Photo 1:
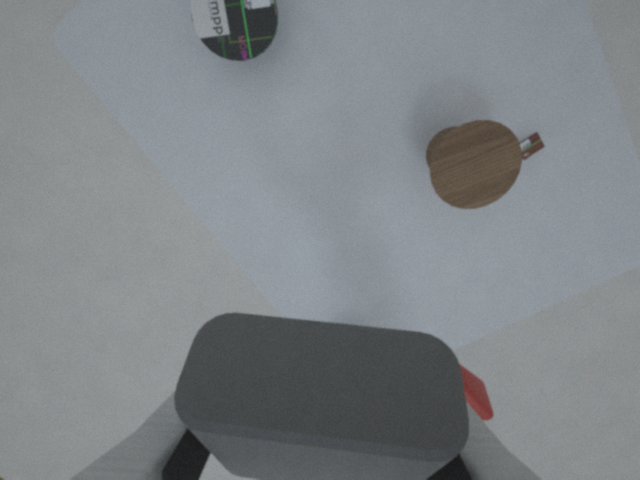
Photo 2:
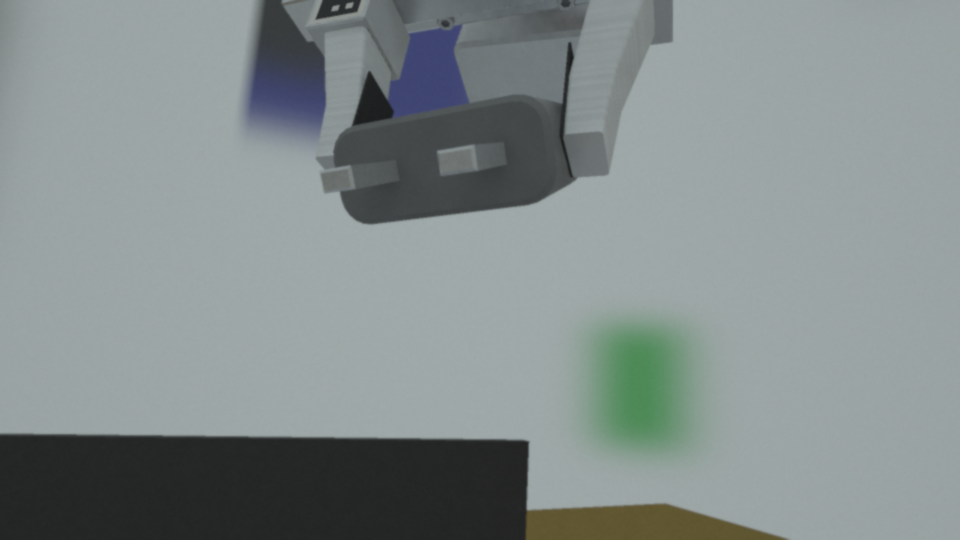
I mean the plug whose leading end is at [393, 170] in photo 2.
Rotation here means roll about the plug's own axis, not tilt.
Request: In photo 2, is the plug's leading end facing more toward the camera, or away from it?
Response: Toward
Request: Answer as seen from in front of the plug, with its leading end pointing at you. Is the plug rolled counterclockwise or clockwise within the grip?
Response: Counterclockwise
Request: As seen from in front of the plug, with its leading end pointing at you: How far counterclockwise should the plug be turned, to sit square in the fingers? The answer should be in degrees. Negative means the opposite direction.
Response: -4
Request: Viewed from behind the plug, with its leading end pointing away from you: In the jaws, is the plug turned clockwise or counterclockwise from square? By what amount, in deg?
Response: Clockwise, 4°
